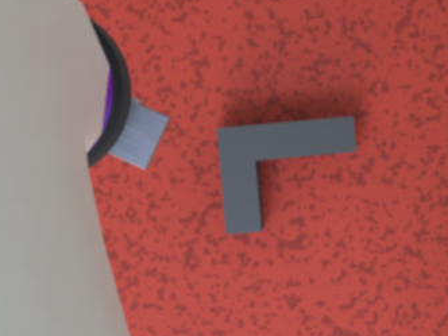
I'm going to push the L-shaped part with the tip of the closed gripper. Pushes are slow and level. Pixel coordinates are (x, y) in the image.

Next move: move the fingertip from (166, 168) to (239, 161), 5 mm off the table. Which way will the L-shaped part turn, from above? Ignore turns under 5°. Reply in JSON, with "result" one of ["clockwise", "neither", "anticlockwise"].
{"result": "neither"}
